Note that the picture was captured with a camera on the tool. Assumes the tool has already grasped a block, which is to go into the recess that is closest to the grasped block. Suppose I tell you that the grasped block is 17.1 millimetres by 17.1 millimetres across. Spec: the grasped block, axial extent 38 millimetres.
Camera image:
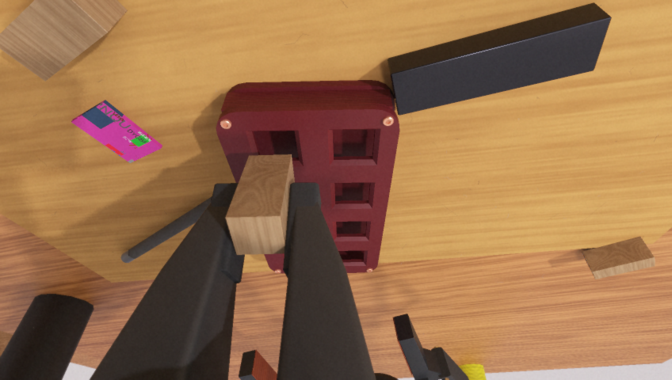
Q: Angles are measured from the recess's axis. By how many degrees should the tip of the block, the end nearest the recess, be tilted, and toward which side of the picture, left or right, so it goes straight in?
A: 2.8° to the left

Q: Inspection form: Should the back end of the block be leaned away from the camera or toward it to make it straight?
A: The back end should be leaned 13.6° away from the camera.
